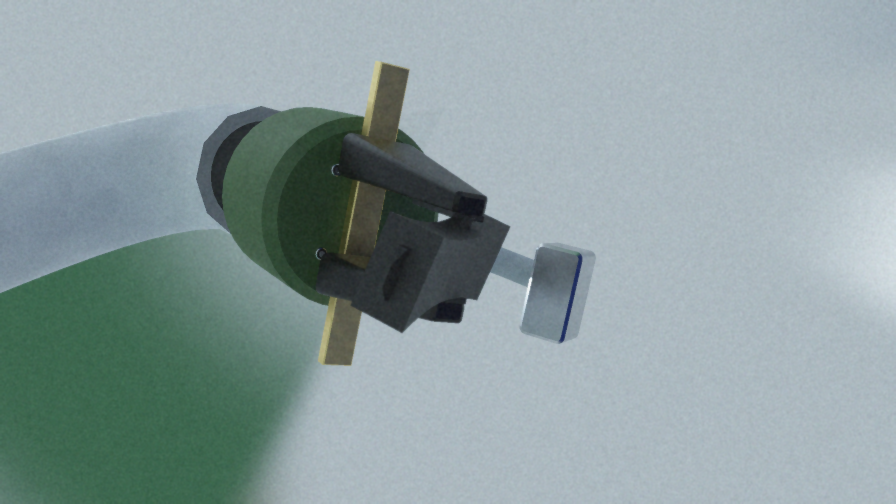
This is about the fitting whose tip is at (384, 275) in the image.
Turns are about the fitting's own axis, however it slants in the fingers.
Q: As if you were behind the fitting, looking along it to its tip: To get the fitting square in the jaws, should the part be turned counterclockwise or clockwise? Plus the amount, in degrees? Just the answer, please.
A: 12.4° clockwise
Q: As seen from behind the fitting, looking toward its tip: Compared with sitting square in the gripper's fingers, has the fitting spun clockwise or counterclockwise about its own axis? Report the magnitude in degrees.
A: 12.4° counterclockwise
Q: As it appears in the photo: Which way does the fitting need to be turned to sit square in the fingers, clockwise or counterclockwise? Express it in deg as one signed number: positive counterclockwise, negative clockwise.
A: 12.4
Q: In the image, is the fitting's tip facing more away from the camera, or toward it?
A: Toward
